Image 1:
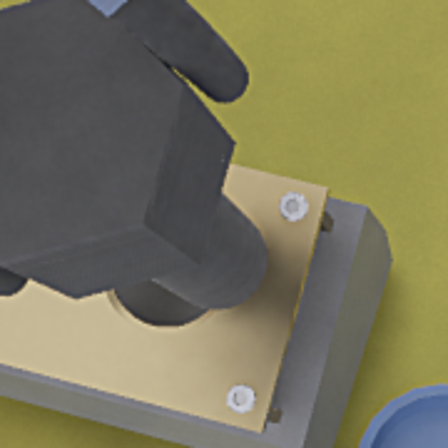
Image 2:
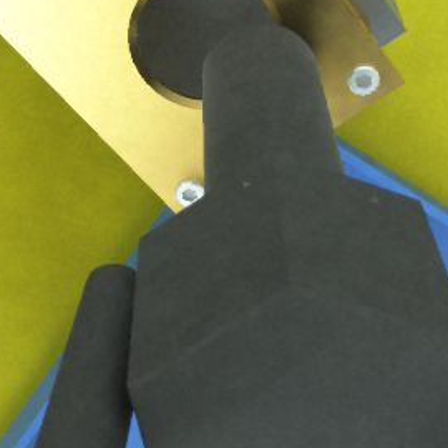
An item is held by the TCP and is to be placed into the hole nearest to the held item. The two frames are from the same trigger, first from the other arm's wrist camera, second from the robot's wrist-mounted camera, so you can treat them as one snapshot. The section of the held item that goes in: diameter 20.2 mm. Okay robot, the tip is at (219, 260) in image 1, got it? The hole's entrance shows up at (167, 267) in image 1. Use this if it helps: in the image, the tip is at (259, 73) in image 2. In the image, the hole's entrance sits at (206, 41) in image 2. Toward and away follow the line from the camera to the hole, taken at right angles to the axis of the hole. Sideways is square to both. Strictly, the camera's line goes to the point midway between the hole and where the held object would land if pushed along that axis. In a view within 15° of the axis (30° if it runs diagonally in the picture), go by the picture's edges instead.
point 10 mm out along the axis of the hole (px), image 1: (148, 258)
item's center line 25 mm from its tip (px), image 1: (181, 231)
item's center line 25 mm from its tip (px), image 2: (269, 144)
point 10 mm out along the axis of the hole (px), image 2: (204, 65)
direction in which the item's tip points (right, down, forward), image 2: [-0.10, -0.53, 0.84]
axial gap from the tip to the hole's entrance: 0.6 mm
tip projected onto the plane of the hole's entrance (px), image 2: (259, 72)
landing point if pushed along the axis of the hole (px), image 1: (219, 261)

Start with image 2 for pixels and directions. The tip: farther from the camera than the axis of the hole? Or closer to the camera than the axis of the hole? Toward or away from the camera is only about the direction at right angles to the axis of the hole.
farther

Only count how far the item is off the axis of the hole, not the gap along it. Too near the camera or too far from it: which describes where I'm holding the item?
Too far from it.

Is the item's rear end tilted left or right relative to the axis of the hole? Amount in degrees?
3 degrees right

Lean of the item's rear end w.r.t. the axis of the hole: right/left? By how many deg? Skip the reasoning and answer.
3 degrees right

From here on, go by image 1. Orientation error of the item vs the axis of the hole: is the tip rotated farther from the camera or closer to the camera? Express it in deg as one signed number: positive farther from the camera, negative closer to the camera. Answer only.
1
